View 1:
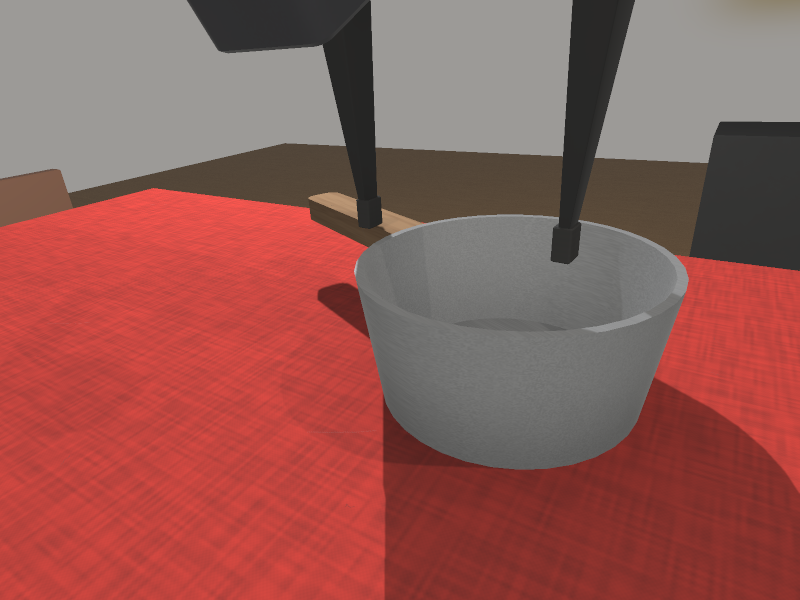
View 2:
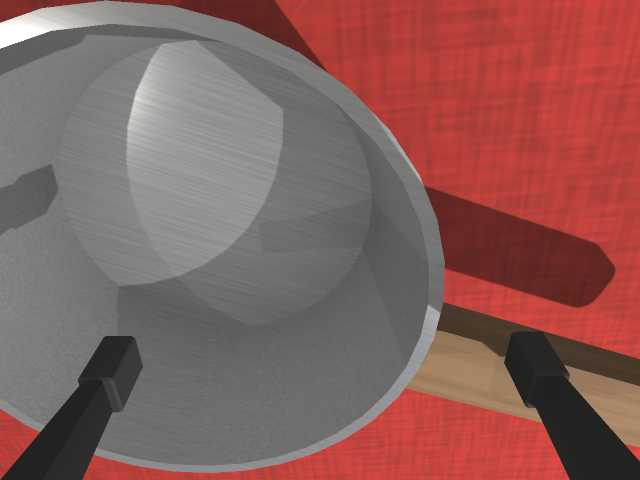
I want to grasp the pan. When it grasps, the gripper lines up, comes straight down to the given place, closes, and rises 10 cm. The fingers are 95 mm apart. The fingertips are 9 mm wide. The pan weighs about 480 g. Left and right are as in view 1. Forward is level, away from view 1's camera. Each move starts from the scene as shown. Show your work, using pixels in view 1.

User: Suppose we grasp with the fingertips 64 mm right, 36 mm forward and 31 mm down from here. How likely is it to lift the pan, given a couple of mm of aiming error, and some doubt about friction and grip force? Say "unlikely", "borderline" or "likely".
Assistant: Open fingertips: [488, 252] and [658, 283]
Their height above the table: 25 mm
Way in: clear.
Between the pads: nothing. They close 15 mm to the side of it.
Answer: unlikely

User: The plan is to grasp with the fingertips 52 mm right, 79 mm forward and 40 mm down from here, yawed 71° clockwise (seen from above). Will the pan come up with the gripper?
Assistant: Open fingertips: [519, 284] and [531, 231]
Their height above the table: 17 mm
Way in: a finger hits the pan at [512, 215].
Answer: No.
